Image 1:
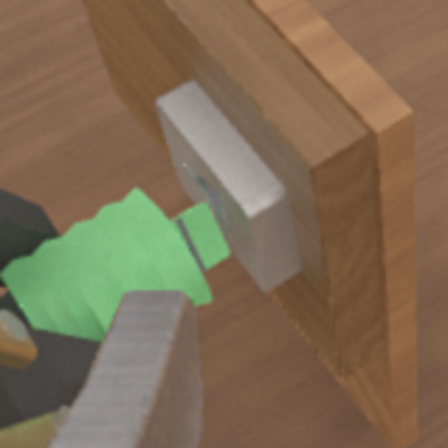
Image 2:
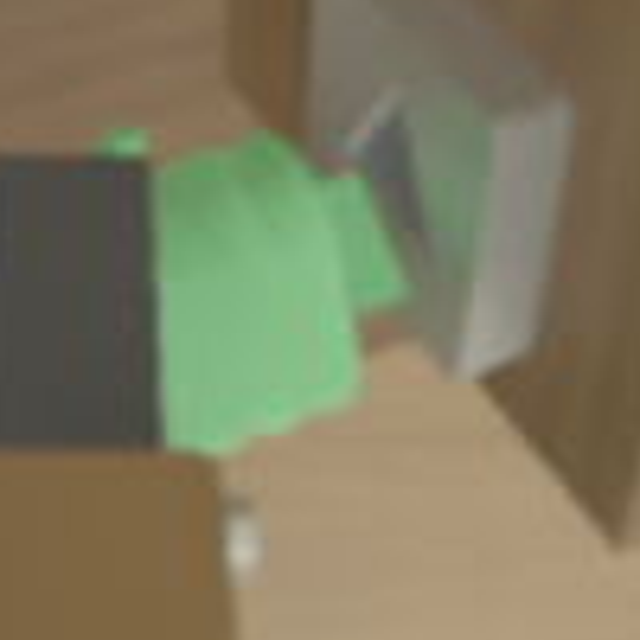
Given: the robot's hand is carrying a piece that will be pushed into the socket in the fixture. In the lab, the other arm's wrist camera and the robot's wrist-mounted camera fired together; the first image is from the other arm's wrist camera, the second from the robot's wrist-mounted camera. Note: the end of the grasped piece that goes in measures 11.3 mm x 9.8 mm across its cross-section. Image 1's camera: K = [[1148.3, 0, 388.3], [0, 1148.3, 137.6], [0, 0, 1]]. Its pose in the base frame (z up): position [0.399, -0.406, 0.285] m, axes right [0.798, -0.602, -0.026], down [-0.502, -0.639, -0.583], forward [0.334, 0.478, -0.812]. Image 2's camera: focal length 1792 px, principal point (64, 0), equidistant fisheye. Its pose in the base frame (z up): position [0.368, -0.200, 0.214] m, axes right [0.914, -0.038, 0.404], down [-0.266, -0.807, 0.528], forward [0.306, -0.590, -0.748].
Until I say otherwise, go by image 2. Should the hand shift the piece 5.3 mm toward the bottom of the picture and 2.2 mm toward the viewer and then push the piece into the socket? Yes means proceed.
No. That move goes the wrong way. Twist the piece 25 degrees clockwise, as seen from its back end. Shift the piece 5.3 mm toward the top of the picture and 2.2 mm toward the viewer. Then slide it straight in.

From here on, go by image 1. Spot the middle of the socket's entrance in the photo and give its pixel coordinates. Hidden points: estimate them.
(211, 198)

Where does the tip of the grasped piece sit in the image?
(210, 220)

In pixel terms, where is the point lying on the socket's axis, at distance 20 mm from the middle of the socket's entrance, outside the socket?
(108, 261)

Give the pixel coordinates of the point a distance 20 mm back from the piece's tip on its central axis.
(104, 286)

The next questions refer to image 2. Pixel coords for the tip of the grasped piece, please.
(370, 242)

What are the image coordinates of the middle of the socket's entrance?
(388, 170)

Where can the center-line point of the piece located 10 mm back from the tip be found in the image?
(267, 280)

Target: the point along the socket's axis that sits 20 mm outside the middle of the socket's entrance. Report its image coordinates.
(177, 244)

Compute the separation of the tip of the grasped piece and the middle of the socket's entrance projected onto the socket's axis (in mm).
2.9

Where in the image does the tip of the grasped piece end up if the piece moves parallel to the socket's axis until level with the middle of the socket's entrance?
(398, 231)

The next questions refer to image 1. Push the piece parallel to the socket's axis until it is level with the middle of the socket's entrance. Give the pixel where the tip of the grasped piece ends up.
(225, 211)
